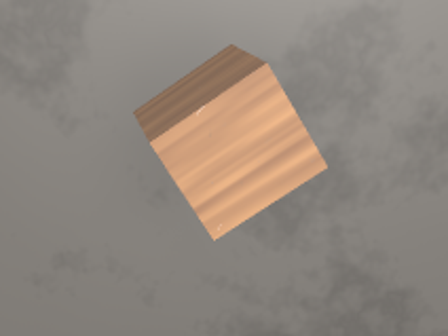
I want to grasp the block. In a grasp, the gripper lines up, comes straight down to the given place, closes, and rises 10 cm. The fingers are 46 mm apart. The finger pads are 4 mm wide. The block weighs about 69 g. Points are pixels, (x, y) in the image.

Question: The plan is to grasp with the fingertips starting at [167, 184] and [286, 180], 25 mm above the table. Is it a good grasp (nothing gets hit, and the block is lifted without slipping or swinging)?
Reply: No.
